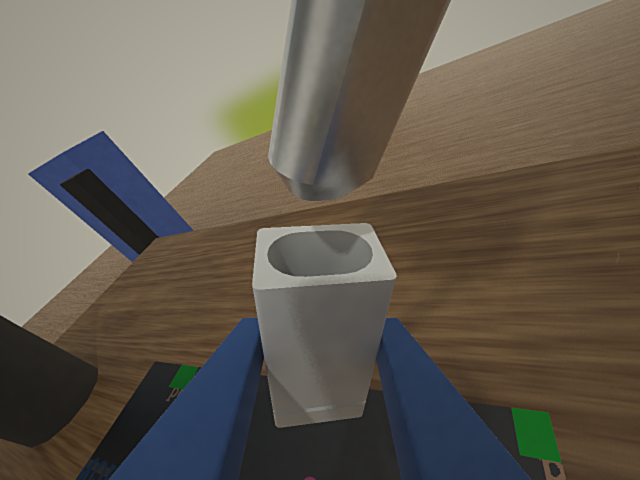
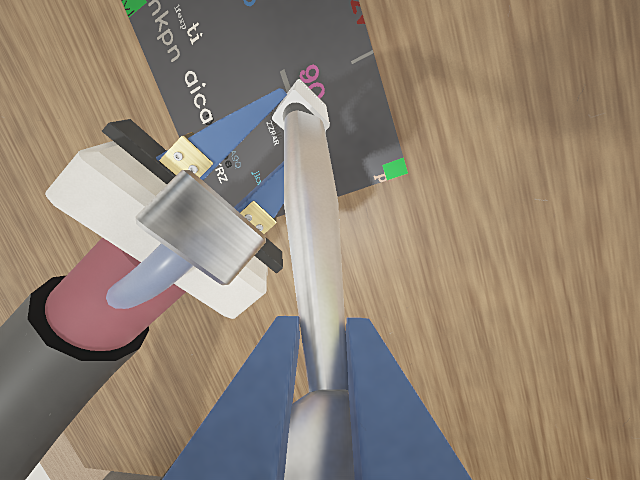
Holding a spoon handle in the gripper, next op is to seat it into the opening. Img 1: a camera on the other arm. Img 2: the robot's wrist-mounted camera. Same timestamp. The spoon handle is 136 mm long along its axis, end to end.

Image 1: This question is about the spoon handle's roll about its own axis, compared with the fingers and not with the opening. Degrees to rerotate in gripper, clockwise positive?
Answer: -21°
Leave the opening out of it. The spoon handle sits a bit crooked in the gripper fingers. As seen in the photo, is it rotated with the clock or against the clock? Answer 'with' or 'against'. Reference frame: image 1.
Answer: with
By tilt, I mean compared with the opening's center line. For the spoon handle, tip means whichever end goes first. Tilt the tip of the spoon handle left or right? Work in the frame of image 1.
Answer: Right
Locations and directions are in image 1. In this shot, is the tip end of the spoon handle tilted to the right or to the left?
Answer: It's tilted to the left.
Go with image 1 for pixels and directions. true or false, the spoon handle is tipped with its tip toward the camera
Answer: false
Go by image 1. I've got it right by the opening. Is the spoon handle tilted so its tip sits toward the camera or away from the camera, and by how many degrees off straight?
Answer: Tip away from the camera, 7°
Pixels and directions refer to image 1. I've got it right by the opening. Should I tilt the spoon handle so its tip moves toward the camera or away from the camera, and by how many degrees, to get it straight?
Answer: Tip toward the camera, 7°
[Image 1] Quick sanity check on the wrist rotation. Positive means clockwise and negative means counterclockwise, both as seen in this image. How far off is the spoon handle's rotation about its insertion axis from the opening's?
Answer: -22°
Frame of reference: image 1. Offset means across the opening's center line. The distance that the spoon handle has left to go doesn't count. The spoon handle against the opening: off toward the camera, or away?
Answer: away
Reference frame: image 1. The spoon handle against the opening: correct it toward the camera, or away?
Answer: toward the camera
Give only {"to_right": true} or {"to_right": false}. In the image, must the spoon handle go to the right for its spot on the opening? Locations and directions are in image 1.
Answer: {"to_right": true}
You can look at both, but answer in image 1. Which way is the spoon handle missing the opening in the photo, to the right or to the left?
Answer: It's missing it to the left.
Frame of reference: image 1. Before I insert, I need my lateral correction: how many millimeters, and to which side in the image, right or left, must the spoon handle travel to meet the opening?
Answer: 1 mm, right
